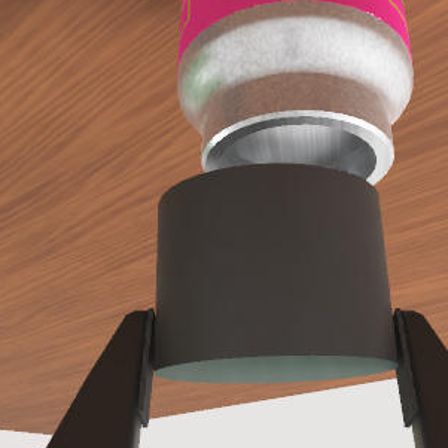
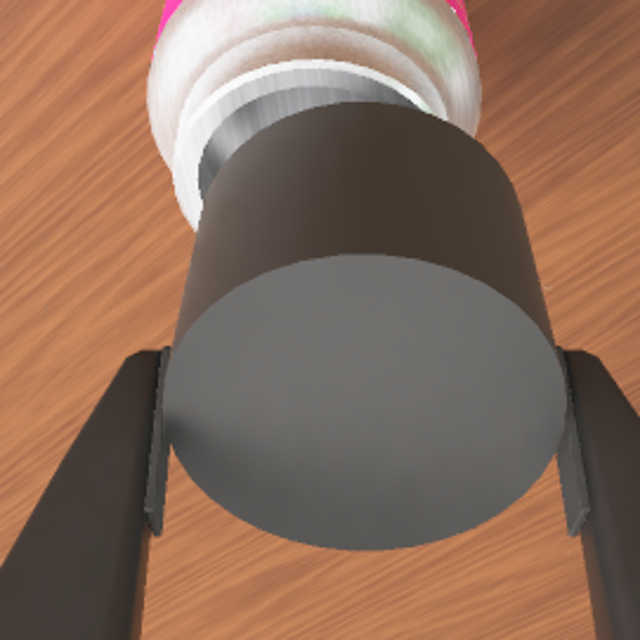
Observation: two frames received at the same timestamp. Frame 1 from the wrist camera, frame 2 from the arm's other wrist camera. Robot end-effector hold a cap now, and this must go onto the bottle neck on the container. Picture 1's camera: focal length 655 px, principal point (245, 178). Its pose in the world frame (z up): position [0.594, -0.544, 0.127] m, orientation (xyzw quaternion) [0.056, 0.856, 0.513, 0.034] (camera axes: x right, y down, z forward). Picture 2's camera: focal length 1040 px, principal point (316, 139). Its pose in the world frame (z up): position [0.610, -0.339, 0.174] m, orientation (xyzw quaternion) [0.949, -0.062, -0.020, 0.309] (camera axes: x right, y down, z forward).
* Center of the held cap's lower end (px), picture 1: (268, 206)
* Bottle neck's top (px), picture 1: (297, 167)
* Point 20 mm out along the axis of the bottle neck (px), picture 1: (301, 259)
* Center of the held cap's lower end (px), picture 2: (360, 243)
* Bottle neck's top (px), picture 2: (314, 183)
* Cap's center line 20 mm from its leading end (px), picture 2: (362, 347)
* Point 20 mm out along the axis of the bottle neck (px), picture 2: (313, 286)
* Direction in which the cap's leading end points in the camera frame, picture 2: [0.03, -0.51, 0.86]
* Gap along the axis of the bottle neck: 10 mm
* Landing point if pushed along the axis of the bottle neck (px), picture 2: (358, 195)
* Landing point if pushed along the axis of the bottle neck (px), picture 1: (267, 162)
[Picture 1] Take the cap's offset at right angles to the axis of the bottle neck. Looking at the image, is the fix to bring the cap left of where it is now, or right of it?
The fix is to bring it right.
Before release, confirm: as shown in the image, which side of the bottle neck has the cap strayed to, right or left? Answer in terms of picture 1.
Left
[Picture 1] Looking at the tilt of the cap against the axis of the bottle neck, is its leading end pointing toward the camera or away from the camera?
Toward
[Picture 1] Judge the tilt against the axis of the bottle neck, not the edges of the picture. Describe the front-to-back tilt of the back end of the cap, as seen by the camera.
Leaning away from the camera
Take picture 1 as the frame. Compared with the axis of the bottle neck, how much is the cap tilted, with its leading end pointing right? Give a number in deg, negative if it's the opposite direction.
-1
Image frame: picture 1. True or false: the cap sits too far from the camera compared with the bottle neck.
False
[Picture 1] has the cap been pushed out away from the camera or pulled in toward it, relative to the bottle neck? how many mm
pulled in toward the camera, 2 mm
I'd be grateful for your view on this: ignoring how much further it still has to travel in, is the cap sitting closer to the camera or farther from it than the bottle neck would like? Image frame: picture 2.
farther
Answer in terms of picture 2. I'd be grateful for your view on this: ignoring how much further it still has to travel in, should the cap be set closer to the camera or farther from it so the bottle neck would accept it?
closer
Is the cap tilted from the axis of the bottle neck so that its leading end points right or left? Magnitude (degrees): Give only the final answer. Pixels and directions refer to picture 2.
1 deg right
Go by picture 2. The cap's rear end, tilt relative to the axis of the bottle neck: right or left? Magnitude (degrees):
1 deg left
